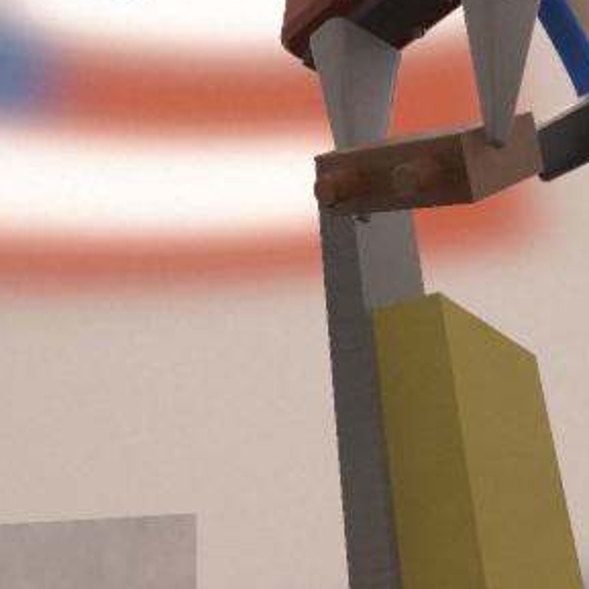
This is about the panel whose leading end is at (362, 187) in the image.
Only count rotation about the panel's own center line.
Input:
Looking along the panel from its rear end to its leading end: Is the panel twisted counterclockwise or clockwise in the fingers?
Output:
counterclockwise
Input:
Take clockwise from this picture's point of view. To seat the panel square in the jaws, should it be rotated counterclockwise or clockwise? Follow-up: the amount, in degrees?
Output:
18° counterclockwise
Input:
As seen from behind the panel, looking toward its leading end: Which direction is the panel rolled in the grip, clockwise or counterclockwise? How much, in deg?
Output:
18° counterclockwise
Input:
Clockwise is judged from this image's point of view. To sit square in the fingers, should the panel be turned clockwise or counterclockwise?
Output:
counterclockwise
